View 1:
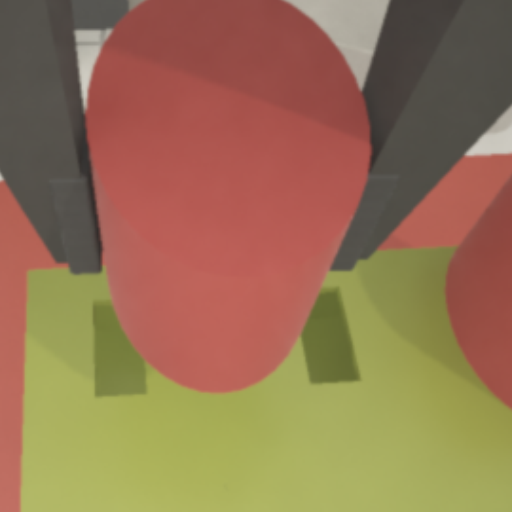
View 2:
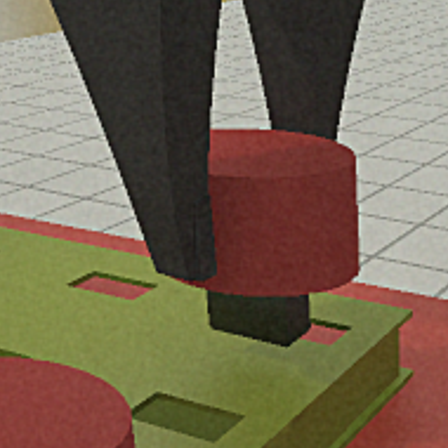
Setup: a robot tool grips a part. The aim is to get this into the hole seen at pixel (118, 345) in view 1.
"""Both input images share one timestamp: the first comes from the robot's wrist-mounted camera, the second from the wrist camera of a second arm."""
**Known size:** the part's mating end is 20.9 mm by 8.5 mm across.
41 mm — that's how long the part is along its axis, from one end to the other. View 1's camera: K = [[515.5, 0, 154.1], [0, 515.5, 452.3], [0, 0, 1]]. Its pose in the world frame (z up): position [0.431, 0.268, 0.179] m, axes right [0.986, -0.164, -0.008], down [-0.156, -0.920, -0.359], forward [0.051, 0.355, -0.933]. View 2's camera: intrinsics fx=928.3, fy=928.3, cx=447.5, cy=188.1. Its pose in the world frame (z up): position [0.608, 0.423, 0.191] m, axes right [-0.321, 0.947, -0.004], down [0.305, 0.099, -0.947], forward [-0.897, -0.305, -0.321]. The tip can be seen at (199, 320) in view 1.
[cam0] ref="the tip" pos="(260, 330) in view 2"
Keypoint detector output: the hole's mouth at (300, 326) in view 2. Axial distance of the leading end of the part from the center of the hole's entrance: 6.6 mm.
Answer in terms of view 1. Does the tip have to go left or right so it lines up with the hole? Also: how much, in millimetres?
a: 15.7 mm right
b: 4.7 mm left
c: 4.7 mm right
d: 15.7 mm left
d
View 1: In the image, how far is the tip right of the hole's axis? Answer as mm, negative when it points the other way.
15.7
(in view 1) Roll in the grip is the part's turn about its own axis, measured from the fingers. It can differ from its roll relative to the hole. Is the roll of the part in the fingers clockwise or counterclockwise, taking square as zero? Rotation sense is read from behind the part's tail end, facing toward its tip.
Counterclockwise
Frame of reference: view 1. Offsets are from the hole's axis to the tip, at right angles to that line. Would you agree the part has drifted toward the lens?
No
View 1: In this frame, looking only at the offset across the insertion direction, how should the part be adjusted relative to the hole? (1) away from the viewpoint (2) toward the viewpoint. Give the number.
2
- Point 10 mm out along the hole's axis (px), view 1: (114, 315)
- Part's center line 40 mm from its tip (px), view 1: (224, 115)
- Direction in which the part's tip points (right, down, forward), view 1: [0.01, 0.36, 0.93]
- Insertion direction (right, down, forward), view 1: [0.01, 0.36, 0.93]
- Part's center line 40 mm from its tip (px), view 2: (246, 155)
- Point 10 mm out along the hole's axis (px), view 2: (298, 288)
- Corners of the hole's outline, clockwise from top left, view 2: (248, 327), (273, 309), (352, 326), (330, 345)
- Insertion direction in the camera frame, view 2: [0.00, 0.95, 0.32]
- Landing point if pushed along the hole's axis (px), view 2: (262, 357)
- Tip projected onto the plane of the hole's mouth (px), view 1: (197, 340)
